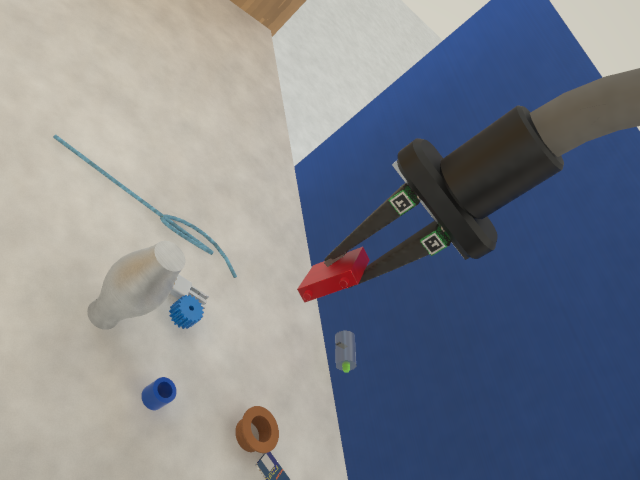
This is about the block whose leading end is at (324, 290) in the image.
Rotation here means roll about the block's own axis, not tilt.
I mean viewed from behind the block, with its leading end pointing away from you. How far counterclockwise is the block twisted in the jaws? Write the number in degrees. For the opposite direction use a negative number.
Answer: +13
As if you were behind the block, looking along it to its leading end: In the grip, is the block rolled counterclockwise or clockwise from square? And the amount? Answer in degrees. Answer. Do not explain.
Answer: 13° counterclockwise
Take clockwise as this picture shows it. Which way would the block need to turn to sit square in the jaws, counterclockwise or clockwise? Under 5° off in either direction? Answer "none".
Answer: counterclockwise
